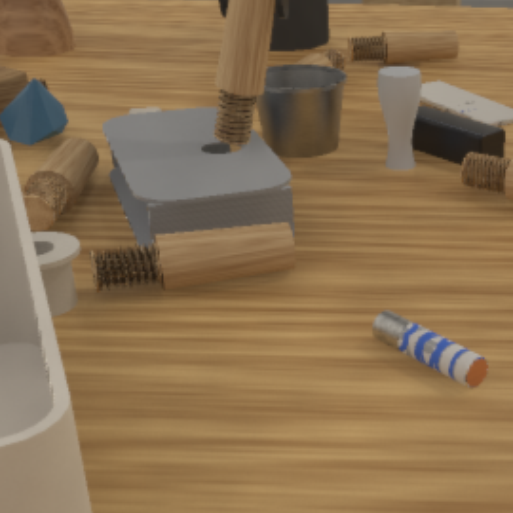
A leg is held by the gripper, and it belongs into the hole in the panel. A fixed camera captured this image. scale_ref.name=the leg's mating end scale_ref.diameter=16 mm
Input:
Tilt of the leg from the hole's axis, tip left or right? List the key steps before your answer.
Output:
Tip at (231, 138)
50 mm back along its center line: (249, 23)
If it were straight, that would be at (221, 20)
The difference has a component of 27.4 px right
At about 2.5 px/mm, that's 27.4 / 2.5 = 11.0 mm
Its rear end leans asin(11.0 / 50) = 13° that way, so its tip points left
=> Left
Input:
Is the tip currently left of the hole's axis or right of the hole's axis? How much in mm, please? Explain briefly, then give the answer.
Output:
Tip at (231, 138), hole at (221, 146)
Gap along the axis ≈ 3.2 mm
Pushed straight in, it lands at (232, 145)
Its miss has a component of 11.3 px right
Scale that way ≈ 2.37 px/mm
Offset = 11.3 / 2.37 = 4.8 mm
=> Right, 4.8 mm
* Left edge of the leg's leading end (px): (214, 135)
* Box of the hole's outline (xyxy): [200, 139, 241, 152]
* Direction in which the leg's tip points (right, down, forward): [-0.25, 0.86, 0.45]
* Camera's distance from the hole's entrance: 46.9 cm
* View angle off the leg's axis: 70°
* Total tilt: 13°
